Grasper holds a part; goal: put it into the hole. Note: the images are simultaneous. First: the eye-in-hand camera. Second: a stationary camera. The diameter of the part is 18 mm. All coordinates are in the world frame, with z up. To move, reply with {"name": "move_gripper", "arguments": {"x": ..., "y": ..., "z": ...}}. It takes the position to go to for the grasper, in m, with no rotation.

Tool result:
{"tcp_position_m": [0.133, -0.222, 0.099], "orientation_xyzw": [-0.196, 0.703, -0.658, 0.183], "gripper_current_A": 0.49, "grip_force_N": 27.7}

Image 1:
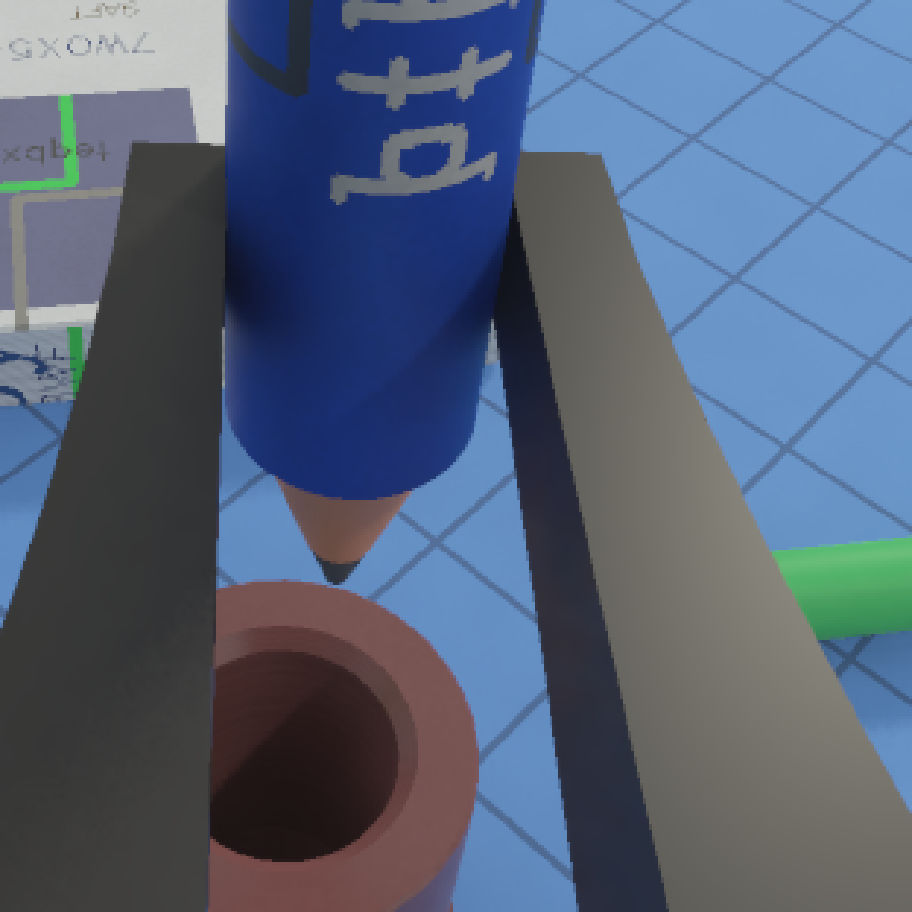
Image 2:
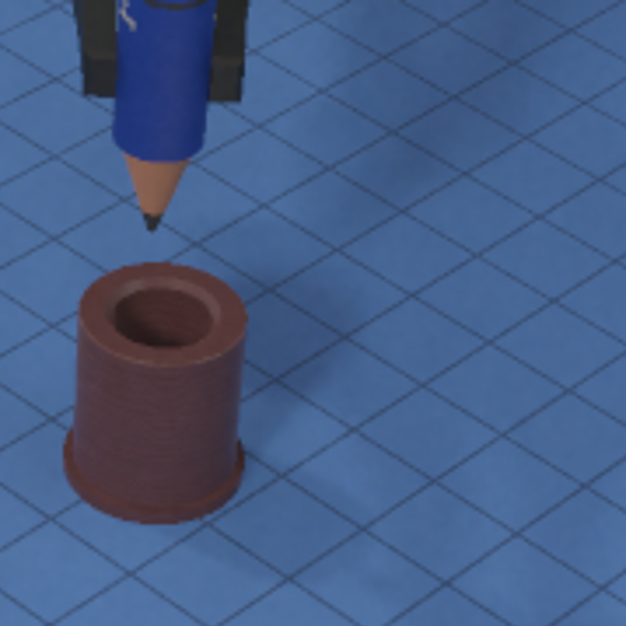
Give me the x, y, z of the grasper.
[0.133, -0.222, 0.099]
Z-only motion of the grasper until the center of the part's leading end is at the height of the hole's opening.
{"name": "move_gripper", "arguments": {"x": 0.133, "y": -0.222, "z": 0.077}}
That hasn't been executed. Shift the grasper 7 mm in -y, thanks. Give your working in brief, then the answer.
Now at [0.133, -0.222, 0.099]
Move by [0.000, -0.007, 0.000]
x: 0.133 + 0.000 = 0.133
y: -0.222 - 0.007 = -0.229
z: 0.099 + 0.000 = 0.099
Final answer: {"name": "move_gripper", "arguments": {"x": 0.133, "y": -0.229, "z": 0.099}}
